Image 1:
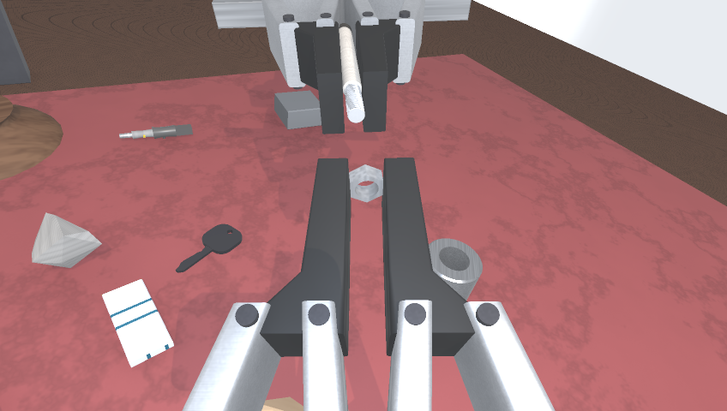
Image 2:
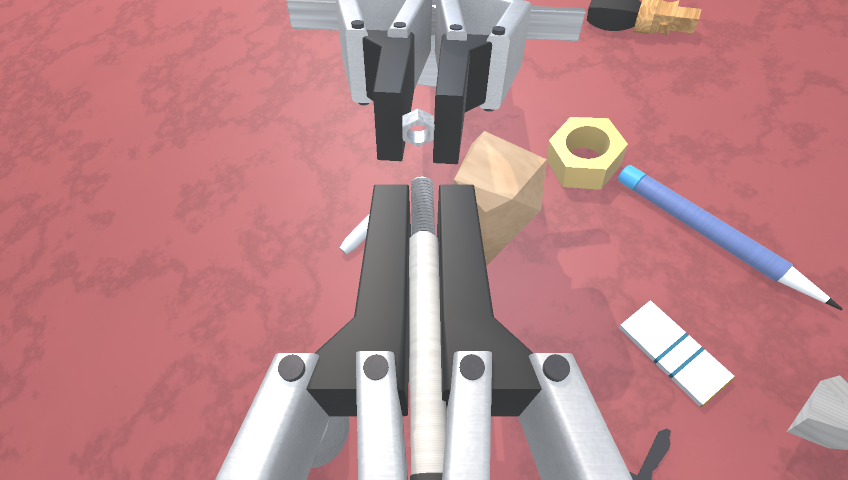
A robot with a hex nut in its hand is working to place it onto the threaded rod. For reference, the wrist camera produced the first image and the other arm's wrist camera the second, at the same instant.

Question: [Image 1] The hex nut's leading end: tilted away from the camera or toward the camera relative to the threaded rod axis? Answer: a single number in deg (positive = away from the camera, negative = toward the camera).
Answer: -3

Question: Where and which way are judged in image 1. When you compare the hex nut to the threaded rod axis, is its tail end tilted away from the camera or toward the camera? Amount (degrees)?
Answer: away, 3°

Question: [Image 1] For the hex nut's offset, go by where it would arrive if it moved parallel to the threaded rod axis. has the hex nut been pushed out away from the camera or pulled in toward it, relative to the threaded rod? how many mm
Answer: pushed out away from the camera, 6.4 mm
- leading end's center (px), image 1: [365, 177]
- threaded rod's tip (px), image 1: [356, 115]
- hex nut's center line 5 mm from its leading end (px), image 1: [366, 189]
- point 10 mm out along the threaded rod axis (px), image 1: [358, 132]
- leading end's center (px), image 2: [418, 134]
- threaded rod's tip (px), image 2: [421, 183]
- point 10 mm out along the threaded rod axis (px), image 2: [421, 155]
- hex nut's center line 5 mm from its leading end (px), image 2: [418, 123]
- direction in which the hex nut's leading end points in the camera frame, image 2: [0.03, 0.82, -0.57]
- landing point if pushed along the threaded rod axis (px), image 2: [420, 198]
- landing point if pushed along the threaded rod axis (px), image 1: [358, 131]
